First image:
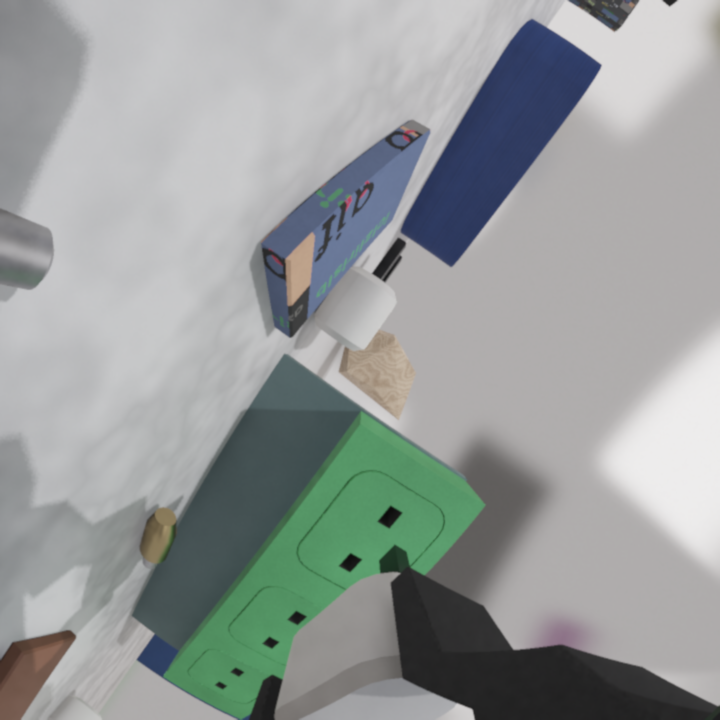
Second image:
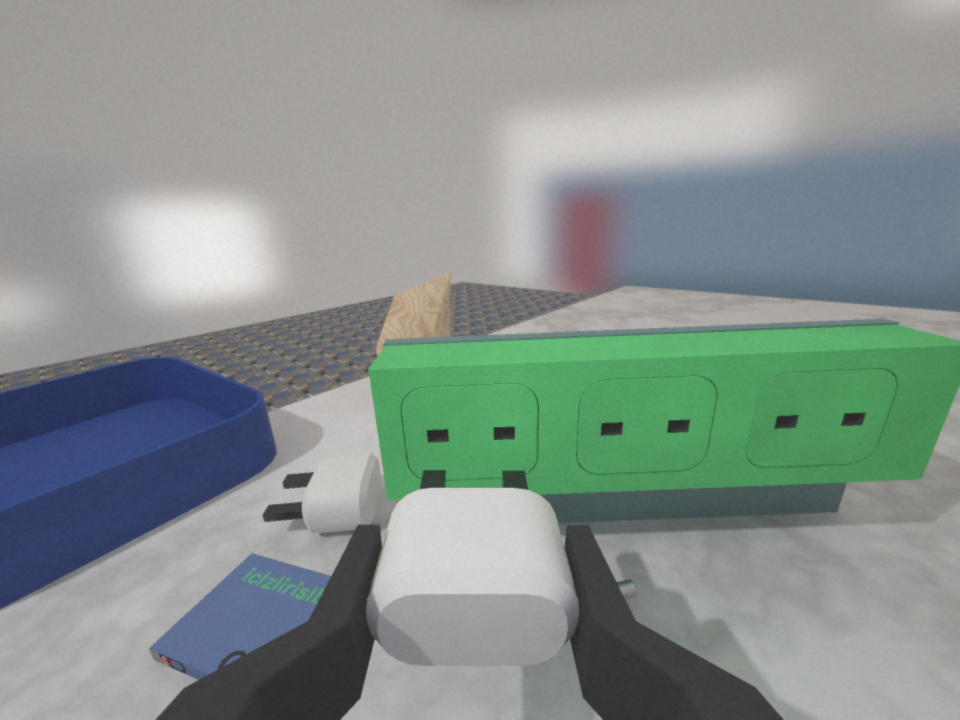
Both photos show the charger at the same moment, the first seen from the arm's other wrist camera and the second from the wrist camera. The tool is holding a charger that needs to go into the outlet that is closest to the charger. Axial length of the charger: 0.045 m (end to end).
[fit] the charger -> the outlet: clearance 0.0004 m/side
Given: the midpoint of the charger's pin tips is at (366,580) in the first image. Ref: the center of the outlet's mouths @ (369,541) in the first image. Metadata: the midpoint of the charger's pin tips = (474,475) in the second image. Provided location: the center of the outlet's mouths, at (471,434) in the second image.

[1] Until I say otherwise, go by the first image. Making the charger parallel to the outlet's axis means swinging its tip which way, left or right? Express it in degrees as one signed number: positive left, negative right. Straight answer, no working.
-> 0
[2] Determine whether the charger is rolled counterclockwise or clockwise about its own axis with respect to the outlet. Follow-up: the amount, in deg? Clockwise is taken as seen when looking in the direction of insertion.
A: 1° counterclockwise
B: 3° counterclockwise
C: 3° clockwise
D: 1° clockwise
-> C
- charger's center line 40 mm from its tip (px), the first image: (367,702)
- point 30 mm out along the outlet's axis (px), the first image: (371,600)
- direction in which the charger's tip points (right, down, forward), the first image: [0.00, 0.00, 1.00]
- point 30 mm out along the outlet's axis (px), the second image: (469,494)
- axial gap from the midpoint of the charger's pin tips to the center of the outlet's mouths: 20.9 mm
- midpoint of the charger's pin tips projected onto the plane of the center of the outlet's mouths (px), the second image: (474,436)
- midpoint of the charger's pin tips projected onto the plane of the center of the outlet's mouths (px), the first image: (365,542)
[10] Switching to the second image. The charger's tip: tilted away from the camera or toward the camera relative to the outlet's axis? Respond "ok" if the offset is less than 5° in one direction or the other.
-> ok
